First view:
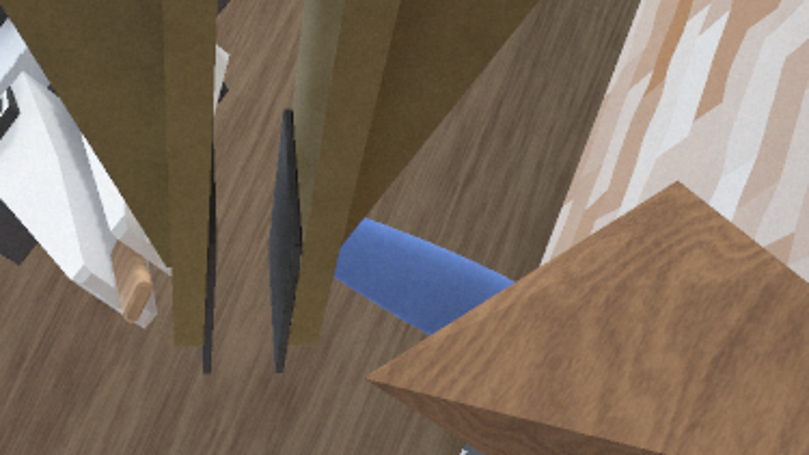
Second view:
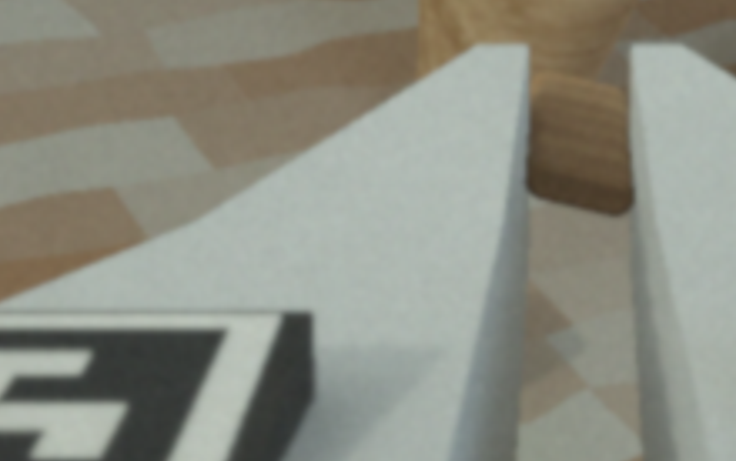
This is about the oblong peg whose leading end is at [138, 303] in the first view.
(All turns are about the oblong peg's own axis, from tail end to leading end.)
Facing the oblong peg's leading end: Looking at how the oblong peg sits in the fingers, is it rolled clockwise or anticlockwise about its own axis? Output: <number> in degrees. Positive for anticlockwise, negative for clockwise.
14
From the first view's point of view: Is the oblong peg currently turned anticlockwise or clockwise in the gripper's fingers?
anticlockwise
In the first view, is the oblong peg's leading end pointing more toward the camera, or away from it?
toward
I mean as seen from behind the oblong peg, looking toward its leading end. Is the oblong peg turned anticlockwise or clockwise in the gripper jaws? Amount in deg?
clockwise, 14 degrees
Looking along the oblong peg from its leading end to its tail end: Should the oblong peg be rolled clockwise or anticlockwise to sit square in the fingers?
clockwise
